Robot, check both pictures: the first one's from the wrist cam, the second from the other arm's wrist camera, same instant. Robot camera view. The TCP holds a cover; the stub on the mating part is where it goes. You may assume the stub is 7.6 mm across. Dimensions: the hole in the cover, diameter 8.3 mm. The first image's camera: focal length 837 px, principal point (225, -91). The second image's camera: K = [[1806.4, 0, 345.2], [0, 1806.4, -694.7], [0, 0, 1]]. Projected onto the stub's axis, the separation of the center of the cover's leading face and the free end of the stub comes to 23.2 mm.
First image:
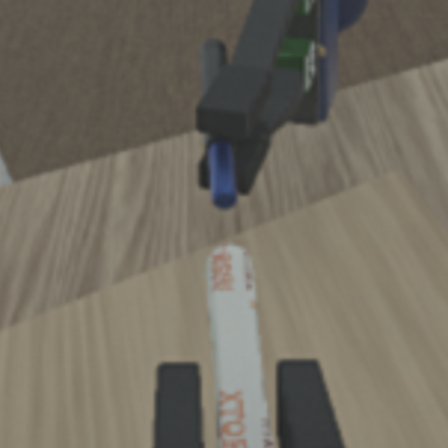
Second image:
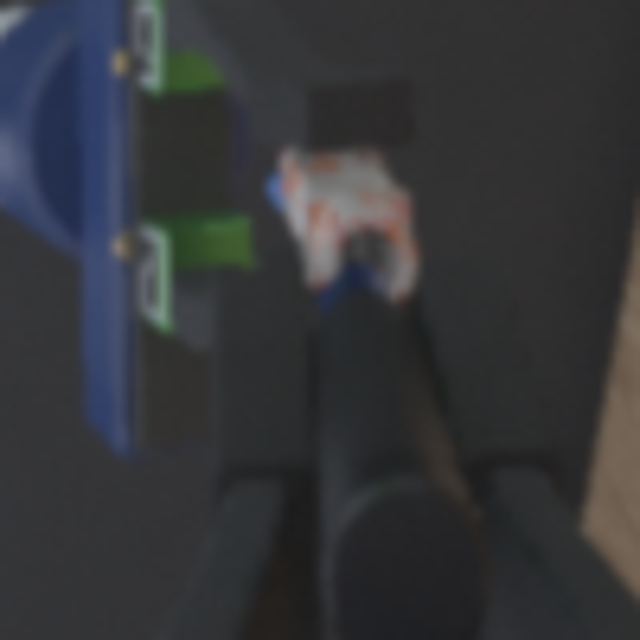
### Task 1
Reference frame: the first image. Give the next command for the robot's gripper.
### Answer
Swing the cover's back end 2.2 degrees to the far side, pivoting on its leading end. Shift the cover 2.3 mm to the near side. Then guide it straight on.
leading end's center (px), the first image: (229, 264)
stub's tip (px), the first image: (224, 201)
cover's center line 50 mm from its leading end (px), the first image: (241, 425)
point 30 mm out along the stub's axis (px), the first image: (230, 275)
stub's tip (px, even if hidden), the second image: (356, 297)
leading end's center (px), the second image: (368, 261)
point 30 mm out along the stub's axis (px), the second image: (348, 253)
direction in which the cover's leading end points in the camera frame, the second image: [0.07, -0.33, -0.94]
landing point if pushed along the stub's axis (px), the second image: (376, 296)
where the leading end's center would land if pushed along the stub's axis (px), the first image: (224, 208)
